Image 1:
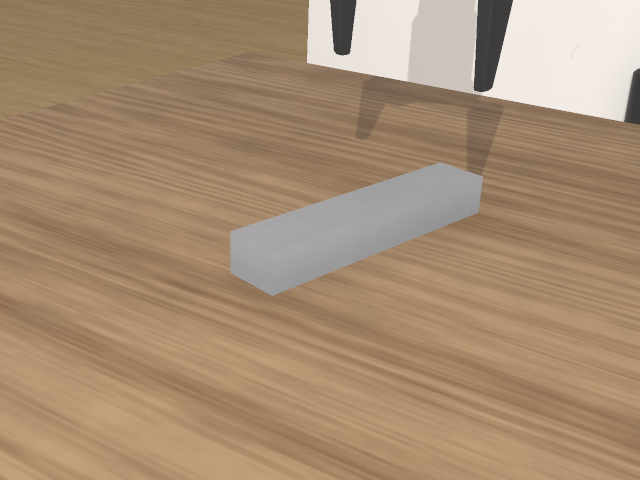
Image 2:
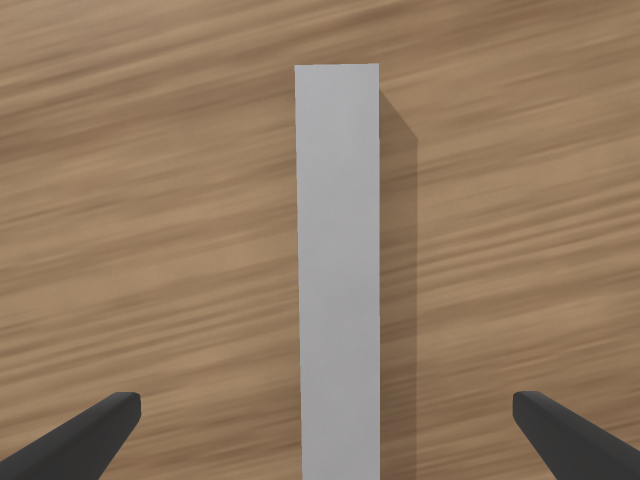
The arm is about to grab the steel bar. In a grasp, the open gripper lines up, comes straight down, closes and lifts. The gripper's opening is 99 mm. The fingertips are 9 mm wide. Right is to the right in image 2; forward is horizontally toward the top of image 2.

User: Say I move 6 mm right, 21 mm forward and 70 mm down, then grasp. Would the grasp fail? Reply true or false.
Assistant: true
